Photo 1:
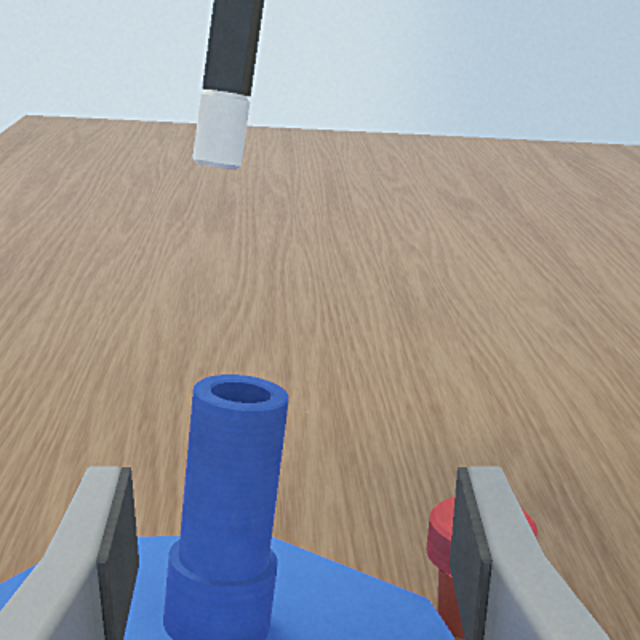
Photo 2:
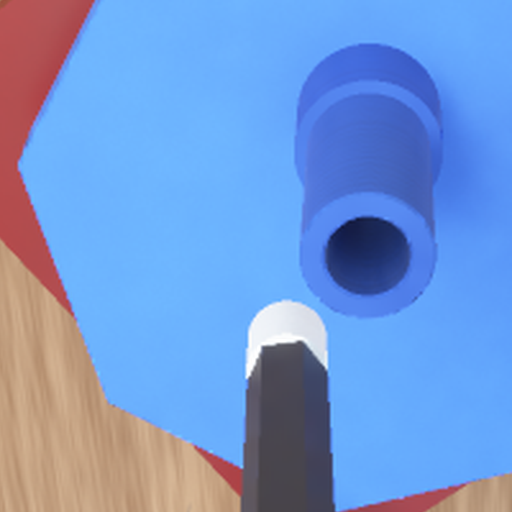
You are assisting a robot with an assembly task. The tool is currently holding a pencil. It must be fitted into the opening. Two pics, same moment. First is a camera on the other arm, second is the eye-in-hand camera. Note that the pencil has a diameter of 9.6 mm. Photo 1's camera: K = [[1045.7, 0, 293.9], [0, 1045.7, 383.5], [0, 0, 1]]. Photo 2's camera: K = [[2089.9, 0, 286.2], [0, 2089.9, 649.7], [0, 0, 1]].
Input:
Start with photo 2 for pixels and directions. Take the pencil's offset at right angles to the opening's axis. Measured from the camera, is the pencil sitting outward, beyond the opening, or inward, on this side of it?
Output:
Inward

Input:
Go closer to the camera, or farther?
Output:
Farther.

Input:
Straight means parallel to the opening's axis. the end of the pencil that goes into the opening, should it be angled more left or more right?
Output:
right

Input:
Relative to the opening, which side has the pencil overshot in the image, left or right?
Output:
Left

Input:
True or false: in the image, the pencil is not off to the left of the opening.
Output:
False

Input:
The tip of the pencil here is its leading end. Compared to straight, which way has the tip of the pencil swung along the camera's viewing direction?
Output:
Away from the camera

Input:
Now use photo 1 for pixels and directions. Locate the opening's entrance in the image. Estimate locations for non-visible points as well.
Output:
(241,390)

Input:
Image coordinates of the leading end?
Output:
(216,167)

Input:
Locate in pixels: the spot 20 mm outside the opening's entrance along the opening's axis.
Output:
(251,296)

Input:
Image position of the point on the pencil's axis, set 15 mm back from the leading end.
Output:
(226,89)

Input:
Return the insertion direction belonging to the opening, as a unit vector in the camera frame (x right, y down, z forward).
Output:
[-0.12, 0.93, 0.34]

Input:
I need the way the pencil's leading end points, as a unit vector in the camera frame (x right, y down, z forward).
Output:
[-0.15, 0.96, 0.21]

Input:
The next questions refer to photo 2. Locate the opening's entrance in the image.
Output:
(367,257)

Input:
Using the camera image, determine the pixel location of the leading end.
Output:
(287,336)

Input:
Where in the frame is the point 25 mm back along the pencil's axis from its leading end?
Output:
(287,409)

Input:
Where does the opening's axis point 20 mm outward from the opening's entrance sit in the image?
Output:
(367,321)

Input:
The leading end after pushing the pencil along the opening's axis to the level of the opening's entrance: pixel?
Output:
(297,196)

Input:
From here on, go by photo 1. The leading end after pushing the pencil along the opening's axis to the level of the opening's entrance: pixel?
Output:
(197,370)
